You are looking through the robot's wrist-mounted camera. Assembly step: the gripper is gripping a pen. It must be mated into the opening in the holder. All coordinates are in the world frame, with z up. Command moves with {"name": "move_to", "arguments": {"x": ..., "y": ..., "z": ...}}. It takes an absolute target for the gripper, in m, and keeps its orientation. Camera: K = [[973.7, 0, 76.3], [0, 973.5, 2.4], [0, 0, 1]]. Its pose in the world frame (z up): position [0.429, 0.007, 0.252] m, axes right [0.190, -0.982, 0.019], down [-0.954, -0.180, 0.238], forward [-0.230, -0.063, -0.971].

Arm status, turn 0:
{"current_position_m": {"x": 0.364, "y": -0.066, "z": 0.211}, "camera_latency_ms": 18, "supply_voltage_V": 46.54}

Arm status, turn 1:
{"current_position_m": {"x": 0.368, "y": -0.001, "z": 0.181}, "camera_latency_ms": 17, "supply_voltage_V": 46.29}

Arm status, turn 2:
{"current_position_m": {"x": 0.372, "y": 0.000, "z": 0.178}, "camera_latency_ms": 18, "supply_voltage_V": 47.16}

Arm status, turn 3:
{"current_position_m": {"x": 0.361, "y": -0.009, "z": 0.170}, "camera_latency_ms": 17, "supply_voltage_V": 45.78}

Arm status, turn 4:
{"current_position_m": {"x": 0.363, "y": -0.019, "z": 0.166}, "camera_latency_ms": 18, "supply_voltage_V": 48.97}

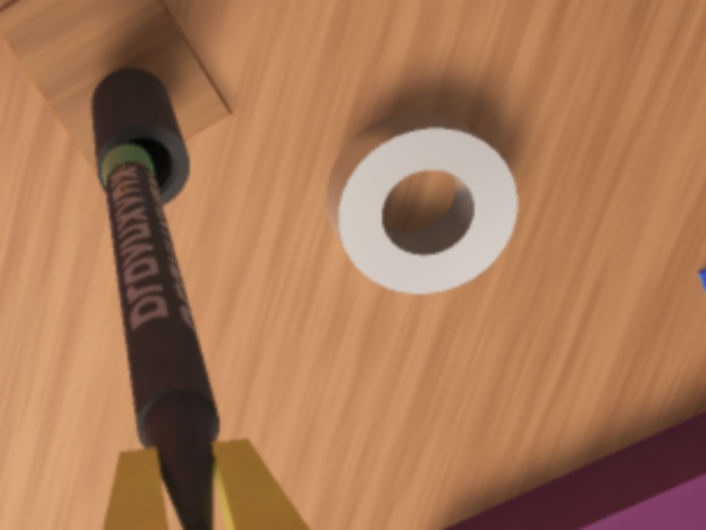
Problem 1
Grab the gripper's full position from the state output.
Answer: {"x": 0.363, "y": -0.019, "z": 0.166}

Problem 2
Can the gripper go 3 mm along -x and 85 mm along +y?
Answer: {"name": "move_to", "arguments": {"x": 0.360, "y": 0.066, "z": 0.166}}

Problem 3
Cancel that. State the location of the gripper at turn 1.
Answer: {"x": 0.368, "y": -0.001, "z": 0.181}
